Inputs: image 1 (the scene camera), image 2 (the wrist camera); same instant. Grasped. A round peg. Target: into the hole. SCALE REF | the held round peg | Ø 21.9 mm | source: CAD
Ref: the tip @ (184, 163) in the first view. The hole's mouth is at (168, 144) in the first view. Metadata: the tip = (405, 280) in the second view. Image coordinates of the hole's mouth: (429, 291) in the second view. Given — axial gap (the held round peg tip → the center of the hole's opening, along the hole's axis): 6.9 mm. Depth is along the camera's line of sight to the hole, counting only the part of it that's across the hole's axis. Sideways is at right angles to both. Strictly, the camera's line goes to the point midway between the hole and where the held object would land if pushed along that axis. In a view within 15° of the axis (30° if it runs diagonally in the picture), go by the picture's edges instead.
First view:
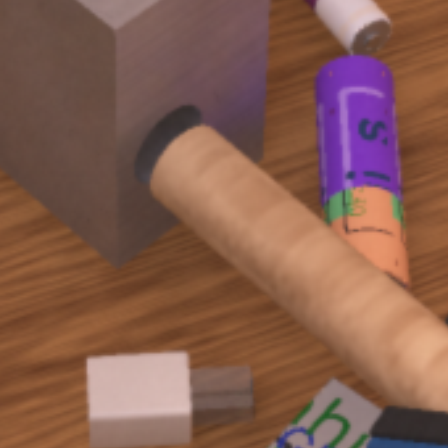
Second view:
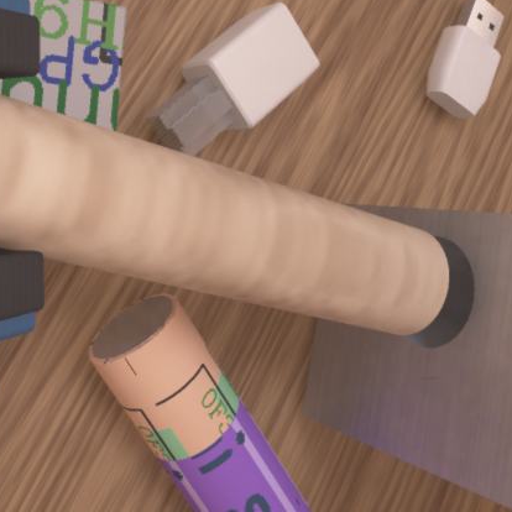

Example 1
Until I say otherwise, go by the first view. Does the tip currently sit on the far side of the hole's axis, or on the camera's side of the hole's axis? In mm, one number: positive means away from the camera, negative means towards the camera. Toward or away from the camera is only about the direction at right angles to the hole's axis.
-0.3
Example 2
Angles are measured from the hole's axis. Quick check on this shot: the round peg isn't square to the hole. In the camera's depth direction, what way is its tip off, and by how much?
Away from the camera, 3°
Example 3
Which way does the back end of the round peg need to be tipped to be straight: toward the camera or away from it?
The back end needs to be tipped away from the camera.
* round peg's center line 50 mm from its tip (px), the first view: (323, 282)
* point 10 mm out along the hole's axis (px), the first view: (196, 167)
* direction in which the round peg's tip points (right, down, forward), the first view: [-0.68, -0.47, 0.57]
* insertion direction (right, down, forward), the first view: [-0.71, -0.48, 0.51]
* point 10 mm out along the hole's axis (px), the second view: (394, 284)
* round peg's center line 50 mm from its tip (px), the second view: (206, 227)
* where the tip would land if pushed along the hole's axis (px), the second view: (429, 285)
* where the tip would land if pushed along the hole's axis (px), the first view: (164, 147)
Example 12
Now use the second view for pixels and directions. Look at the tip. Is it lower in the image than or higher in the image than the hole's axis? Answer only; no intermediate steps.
higher
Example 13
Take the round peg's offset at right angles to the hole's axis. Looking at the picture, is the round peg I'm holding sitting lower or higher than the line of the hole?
higher
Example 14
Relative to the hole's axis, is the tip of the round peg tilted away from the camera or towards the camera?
away
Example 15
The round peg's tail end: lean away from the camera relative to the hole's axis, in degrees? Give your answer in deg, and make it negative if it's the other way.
-2
